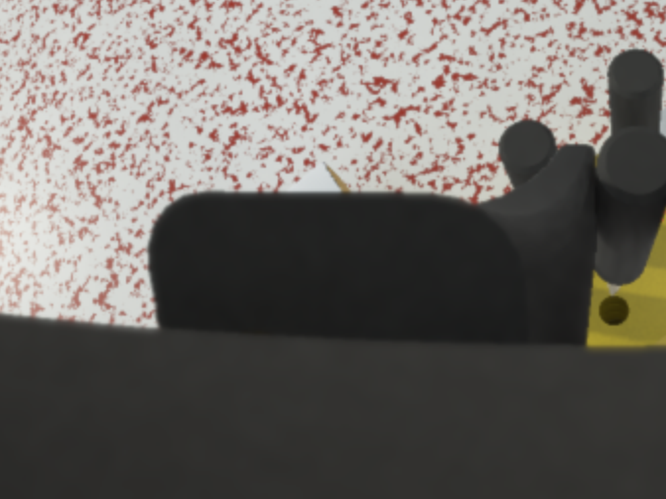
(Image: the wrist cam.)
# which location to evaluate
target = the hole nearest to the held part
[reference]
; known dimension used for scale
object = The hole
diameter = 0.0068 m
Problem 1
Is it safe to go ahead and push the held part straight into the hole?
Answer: No. Swing the held part's top 3° to the left, pivoting on its tip. Move the held part 4 mm toward the bottom of the picture. Then slide it straight in.
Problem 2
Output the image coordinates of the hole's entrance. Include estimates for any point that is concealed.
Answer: (613, 310)
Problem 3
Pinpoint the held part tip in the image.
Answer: (612, 292)
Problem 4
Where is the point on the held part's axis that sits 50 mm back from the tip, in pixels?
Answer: (623, 240)
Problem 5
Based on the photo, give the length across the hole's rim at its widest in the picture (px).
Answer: 31 px
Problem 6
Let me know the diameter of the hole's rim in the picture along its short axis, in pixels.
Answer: 30 px
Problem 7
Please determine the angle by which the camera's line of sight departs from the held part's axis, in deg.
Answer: 10°
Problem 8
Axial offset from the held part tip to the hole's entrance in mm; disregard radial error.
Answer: Hard to tell from nearly end-on: about 0 to 9 mm. A look from the side would settle it.
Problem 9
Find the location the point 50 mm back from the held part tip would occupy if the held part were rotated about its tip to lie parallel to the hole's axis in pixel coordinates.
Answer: (605, 233)
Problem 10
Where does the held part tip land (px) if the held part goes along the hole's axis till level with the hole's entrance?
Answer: (612, 293)
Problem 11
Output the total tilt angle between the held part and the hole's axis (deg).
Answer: 4°
